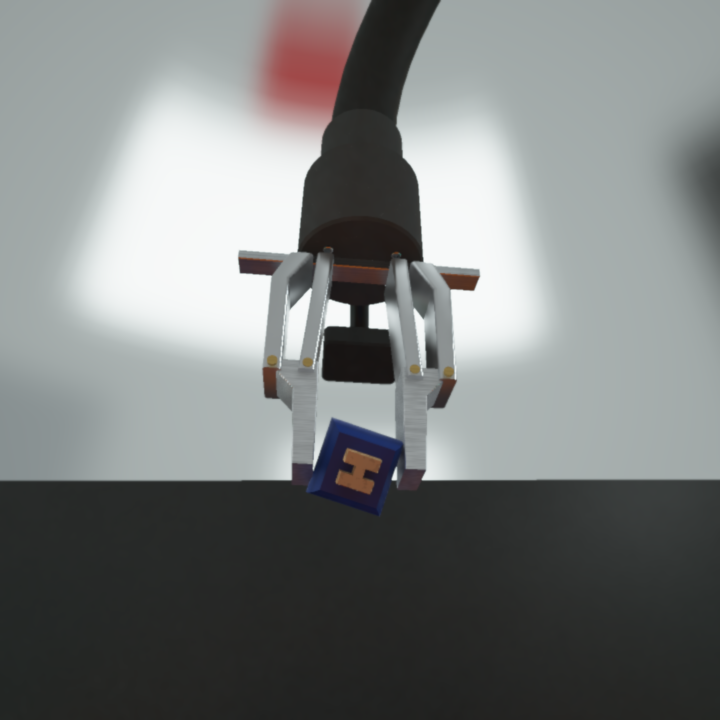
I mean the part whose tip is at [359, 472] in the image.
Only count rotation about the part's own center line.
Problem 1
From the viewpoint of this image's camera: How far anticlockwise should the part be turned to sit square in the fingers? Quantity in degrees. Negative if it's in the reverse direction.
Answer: 16
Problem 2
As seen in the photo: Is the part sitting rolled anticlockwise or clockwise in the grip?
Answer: Clockwise
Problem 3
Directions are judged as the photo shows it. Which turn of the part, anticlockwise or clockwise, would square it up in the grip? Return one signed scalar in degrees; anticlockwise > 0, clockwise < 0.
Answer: 16
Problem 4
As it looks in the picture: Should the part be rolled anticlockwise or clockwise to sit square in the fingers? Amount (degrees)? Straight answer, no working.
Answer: 16° anticlockwise
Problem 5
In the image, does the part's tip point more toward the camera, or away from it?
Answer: Toward
